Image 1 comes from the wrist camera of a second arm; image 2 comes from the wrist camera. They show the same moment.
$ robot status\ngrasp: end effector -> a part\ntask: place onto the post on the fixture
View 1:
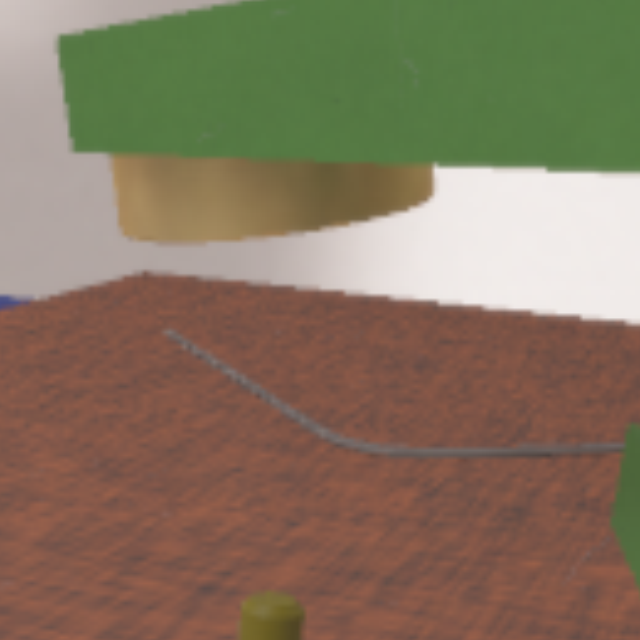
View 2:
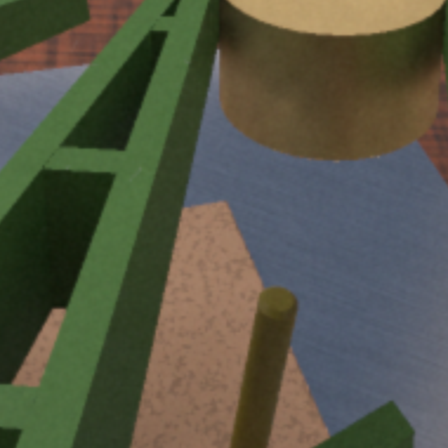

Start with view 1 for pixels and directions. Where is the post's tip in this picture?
[273, 599]
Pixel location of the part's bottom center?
[278, 211]
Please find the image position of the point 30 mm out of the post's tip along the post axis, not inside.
[293, 289]
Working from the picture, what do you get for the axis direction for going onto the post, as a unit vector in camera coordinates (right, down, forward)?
[-0.03, 0.99, 0.15]
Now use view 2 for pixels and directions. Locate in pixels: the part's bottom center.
[327, 97]
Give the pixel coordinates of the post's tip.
[279, 298]
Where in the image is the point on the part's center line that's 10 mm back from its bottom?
[330, 32]
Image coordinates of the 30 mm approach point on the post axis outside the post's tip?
[310, 148]
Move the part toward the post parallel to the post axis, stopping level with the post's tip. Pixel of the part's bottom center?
[288, 285]
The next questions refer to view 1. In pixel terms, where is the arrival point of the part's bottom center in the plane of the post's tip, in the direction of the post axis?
[255, 589]
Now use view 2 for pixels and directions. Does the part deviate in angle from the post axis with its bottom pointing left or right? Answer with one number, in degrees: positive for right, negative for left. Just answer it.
8
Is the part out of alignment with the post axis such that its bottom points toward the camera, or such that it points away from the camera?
Toward
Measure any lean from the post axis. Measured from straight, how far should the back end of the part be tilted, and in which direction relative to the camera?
6°, toward the camera
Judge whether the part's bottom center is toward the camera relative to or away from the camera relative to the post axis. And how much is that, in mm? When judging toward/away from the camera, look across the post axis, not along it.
Away, 3.0 mm
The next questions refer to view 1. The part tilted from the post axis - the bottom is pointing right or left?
Right
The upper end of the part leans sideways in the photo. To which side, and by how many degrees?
Left, 10°
